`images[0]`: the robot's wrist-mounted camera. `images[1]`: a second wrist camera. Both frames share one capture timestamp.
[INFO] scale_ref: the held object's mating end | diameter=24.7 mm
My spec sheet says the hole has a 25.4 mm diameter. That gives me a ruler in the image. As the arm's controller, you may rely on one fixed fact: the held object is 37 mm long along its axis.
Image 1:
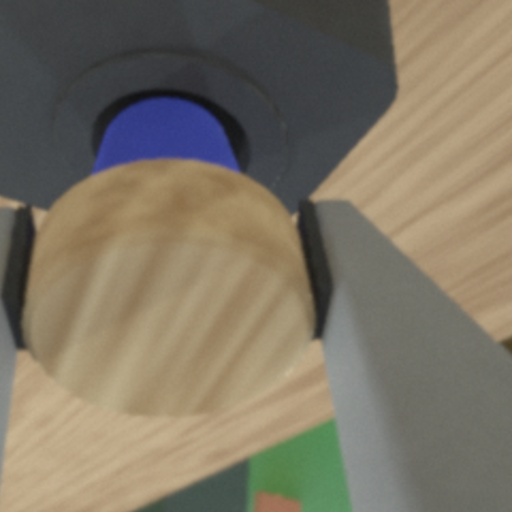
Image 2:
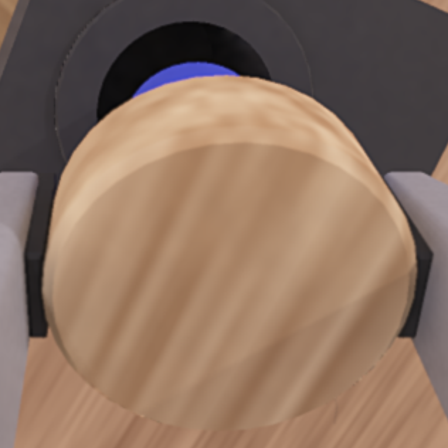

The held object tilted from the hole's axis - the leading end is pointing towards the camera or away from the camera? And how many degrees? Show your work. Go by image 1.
Leading end at (165, 153)
30 mm back along its center line: (169, 297)
If it were straight, that would be at (141, 319)
The difference has a component of 22.0 px towards the camera
At about 4.01 px/mm, that's 22.0 / 4.01 = 5.5 mm
Its tail end leans asin(5.5 / 30) = 11° that way, so its leading end points away from the camera
So: 11° away

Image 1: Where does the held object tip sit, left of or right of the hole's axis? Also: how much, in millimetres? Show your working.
Leading end at (165, 153), hole at (170, 151)
Gap along the axis ≈ 2.2 mm
Pushed straight in, it lands at (167, 143)
Its miss has a component of 4.9 px left
Scale that way ≈ 6.39 px/mm
Offset = 4.9 / 6.39 = 0.8 mm
So: 0.8 mm left

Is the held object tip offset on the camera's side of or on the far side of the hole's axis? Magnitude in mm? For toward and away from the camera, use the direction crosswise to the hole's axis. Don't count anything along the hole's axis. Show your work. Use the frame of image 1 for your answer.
Image 1: leading end at (165, 153), hole at (170, 151)
Image 2: leading end at (194, 128), hole at (187, 112)
Let g be the gap along the axis, d the offset away from image 1's camera, and s the offset to the right in image 1
s ≈ -0.8 mm
In image 1 it looks 0.4 mm out along the axis: 0.72 g + 0.69 d = 0.4
In image 2 it looks 2.3 mm out along the axis: 0.32 g - 0.64 d - 0.7 s = 2.3
Solving: g = 2.1 mm, d = -1.7 mm
So: 1.7 mm to the camera's side

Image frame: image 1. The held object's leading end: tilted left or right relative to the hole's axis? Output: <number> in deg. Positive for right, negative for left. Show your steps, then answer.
Leading end at (165, 153)
30 mm back along its center line: (169, 297)
If it were straight, that would be at (141, 319)
The difference has a component of 24.1 px right
At about 7.79 px/mm, that's 24.1 / 7.79 = 3.1 mm
Its tail end leans asin(3.1 / 30) = 6° that way, so its leading end points left
So: -6

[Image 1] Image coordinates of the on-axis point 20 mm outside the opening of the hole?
(156, 253)

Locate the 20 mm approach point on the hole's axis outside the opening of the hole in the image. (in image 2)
(223, 154)

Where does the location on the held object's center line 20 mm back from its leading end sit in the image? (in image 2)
(209, 203)

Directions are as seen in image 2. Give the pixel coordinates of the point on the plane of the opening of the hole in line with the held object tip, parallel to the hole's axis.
(190, 124)

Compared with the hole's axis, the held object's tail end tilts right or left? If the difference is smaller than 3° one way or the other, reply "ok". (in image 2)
left
